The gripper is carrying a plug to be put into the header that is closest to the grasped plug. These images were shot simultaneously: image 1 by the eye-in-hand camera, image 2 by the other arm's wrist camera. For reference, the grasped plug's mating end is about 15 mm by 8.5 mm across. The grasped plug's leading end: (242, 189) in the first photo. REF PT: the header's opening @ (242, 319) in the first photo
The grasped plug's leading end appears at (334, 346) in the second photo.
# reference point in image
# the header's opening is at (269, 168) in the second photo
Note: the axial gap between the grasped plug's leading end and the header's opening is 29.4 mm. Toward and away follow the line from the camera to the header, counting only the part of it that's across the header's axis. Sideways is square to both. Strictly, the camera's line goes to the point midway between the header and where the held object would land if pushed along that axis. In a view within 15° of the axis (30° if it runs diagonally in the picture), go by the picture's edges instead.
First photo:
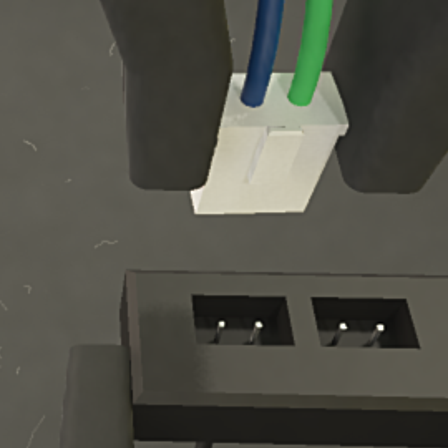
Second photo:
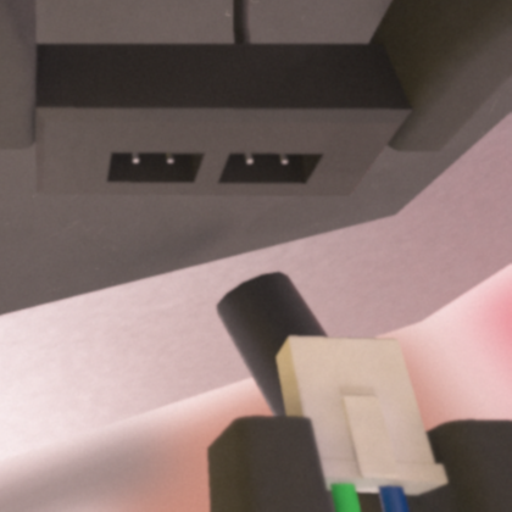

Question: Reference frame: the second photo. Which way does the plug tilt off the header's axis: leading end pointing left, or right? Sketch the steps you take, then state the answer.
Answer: Leading end at (334, 346)
10 mm back along its center line: (350, 417)
If it were straight, that would be at (353, 417)
The difference has a component of 2.9 px left
At about 7.77 px/mm, that's 2.9 / 7.77 = 0.4 mm
Its rear end leans asin(0.4 / 10) = 2° that way, so its leading end points right
Final answer: Right
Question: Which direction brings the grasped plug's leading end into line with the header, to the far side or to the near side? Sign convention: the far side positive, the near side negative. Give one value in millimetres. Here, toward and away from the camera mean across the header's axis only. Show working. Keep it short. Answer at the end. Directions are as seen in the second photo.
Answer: The second photo: leading end at (334, 346), header at (269, 168)
The first photo: leading end at (242, 189), header at (242, 319)
Let g be the gap along the axis, d the offset away from the second photo's camera, and s the offset to the right in the second photo
s ≈ 2.6 mm
In the second photo it looks 27.8 mm out along the axis: 0.84 g + 0.54 d - 0.01 s = 27.8
In the first photo it looks -5.9 mm across the axis (right is positive): -0.74 d - 0.67 s = -5.9
Solving: g = 29.5 mm, d = 5.6 mm
Final answer: -5.6
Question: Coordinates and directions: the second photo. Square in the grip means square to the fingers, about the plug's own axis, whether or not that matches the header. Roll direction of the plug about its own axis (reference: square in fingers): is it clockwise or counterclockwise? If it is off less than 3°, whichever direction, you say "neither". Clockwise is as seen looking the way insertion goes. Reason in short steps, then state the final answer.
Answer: Across its leading end, its midline runs from (281, 345) to (387, 348)
Square in the fingers, that would run from (282, 344) to (385, 349)
So it's rolled about 5° counterclockwise
Final answer: Counterclockwise
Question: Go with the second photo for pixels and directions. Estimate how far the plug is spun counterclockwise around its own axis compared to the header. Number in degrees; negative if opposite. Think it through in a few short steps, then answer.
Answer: Across its leading end, its midline runs from (281, 345) to (387, 348)
Matched to the header, that would run from (282, 344) to (385, 349)
So it's rolled about 5° counterclockwise
Final answer: +5
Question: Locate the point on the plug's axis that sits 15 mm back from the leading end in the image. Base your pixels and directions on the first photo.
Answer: (268, 117)
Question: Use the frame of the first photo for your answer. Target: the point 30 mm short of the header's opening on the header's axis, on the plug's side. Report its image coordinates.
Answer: (281, 211)
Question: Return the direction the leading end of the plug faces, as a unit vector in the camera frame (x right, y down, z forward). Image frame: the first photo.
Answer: [-0.02, 0.64, 0.77]
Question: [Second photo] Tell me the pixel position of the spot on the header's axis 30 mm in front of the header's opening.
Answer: (313, 340)
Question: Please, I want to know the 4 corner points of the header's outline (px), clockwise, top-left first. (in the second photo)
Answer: (229, 153), (324, 153), (306, 183), (217, 183)
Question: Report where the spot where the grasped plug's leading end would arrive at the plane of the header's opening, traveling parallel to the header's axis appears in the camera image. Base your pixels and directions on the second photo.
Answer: (288, 182)
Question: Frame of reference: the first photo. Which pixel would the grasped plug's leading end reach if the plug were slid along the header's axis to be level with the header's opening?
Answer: (210, 297)
